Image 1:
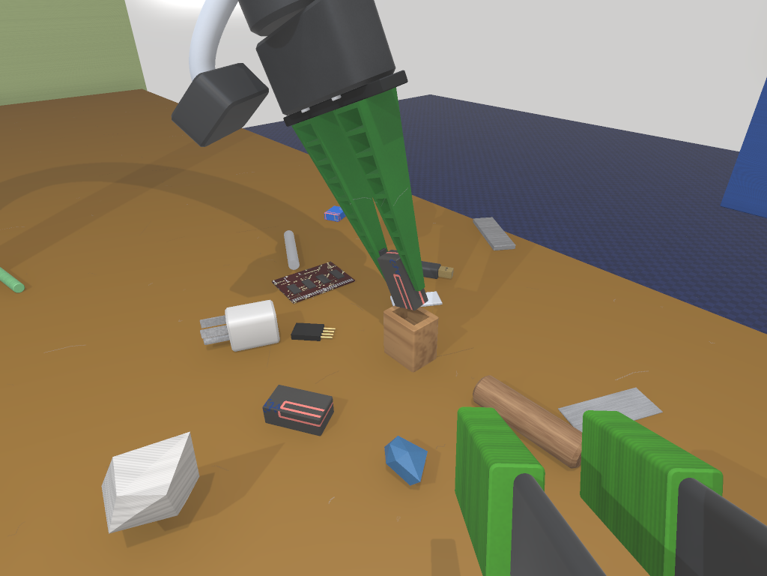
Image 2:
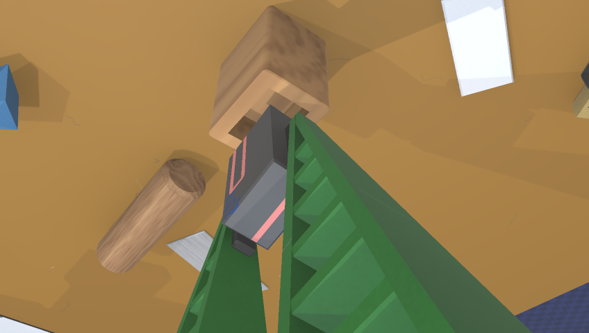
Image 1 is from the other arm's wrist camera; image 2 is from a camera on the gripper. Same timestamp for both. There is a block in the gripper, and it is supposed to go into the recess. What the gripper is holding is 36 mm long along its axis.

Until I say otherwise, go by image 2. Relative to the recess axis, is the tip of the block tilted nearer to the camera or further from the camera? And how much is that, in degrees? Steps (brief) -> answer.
If it were straight, the block would be seen about 43° from end-on
It's seen about 23° from end-on
Its tail end leans 43 - 23 = 20° nearer to the camera, so its tip points further from the camera
So: Further, 20°

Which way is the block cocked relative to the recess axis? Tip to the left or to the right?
Left
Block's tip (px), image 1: x=411, y=303
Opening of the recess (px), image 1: x=410, y=314
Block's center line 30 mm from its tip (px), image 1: x=396, y=263
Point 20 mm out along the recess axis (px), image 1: x=411, y=288
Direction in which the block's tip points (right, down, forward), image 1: [0.34, 0.87, 0.36]
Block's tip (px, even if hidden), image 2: x=267, y=143
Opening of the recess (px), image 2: x=267, y=122
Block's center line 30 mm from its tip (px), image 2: x=269, y=193
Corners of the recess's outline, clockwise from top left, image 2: x=269, y=87, x=309, y=111, x=266, y=153, x=227, y=133
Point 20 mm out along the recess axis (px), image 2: x=264, y=172
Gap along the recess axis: 8.0 mm
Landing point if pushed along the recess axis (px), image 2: x=269, y=124
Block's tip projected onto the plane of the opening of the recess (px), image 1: x=411, y=314

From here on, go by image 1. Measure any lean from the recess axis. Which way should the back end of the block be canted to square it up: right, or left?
It should be canted right.

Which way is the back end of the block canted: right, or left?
It's canted left.
